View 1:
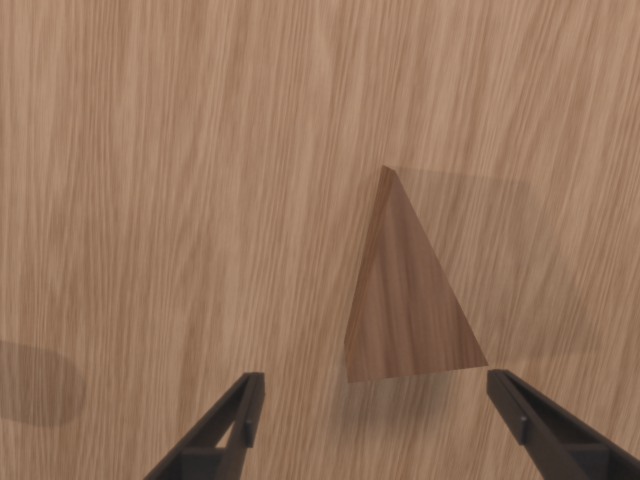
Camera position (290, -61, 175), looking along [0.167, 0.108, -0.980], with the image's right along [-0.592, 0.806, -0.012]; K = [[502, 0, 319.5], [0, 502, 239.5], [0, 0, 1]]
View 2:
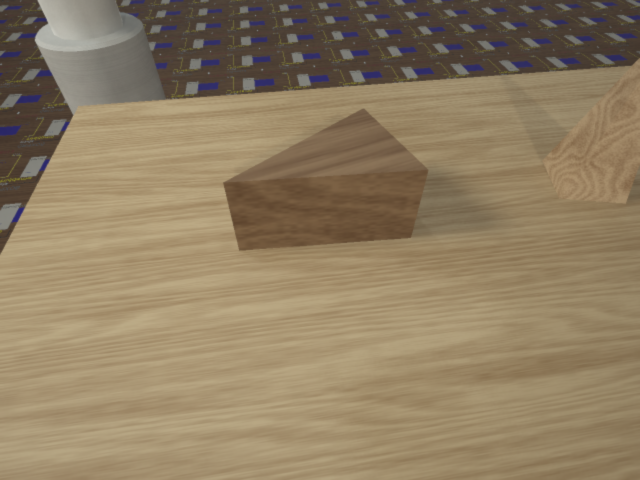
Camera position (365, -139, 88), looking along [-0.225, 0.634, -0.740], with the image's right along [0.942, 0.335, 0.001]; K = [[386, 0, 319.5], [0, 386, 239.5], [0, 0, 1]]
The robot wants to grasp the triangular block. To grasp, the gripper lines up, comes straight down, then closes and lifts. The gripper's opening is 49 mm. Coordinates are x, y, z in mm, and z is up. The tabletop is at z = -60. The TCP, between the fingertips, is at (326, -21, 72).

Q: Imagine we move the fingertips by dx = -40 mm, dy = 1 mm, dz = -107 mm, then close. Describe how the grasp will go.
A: It's held firmly, and lifts cleanly.

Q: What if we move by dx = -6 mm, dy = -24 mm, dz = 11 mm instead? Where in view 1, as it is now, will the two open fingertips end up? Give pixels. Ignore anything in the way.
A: (172, 320) and (426, 317)

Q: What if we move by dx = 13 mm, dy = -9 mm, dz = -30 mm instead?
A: (226, 349) and (399, 347)

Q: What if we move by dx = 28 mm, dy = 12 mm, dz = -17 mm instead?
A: (250, 456) and (433, 454)

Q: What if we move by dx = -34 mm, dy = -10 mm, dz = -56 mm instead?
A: (321, 203) and (476, 200)
